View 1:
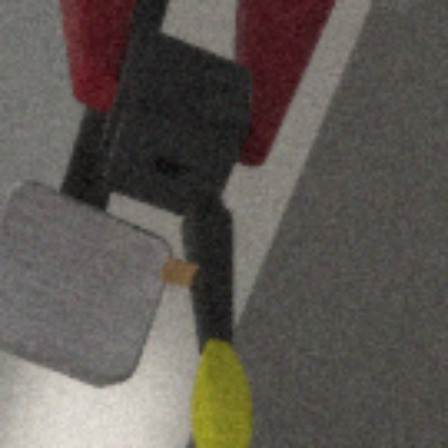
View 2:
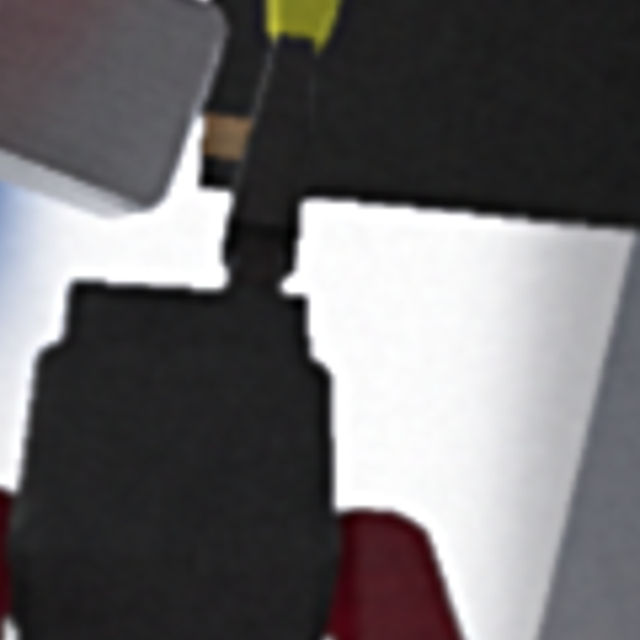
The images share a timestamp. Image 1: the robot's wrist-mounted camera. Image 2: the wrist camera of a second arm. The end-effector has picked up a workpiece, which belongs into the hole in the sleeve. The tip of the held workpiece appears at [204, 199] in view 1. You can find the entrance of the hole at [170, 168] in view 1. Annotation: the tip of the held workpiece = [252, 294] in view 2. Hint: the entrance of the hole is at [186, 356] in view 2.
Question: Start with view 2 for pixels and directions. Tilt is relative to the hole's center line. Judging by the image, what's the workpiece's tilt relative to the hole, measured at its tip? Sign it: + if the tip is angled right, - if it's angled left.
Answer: -6°
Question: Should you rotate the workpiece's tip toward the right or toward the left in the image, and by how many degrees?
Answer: Toward the right, 6°
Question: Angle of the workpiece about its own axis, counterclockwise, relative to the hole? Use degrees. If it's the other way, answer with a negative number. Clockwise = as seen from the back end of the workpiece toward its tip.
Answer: 1
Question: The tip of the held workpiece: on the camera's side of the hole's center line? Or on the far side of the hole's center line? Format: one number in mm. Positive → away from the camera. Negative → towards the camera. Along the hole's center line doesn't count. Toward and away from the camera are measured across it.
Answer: 4
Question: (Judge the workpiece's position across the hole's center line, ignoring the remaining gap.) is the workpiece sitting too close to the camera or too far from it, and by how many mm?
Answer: too far from the camera, 4 mm
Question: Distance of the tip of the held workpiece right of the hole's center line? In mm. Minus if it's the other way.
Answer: 5
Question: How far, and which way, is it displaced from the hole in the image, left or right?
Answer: 5 mm right
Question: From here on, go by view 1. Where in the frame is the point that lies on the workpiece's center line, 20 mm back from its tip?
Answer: [211, 288]
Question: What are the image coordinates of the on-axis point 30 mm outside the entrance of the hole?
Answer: [154, 290]
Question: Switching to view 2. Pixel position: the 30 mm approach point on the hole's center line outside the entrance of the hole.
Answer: [201, 96]
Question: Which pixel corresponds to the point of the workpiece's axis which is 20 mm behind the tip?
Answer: [280, 132]
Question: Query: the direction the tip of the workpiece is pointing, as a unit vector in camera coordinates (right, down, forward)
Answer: [-0.10, 0.72, -0.68]
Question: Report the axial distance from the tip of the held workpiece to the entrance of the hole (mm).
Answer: 11
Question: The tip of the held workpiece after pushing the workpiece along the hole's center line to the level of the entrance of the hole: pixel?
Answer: [249, 395]
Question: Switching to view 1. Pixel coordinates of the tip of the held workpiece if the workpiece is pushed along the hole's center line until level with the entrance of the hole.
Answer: [208, 159]
